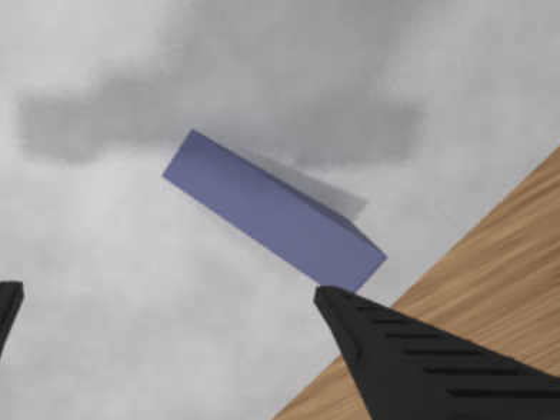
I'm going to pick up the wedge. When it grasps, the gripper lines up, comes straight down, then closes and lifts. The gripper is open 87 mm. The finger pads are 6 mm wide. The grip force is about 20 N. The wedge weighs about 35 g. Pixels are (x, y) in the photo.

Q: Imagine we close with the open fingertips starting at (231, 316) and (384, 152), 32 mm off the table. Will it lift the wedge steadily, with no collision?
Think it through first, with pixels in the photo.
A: Way in: clear.
Between the pads: nothing. They close 8 mm short of it.
Answer: No
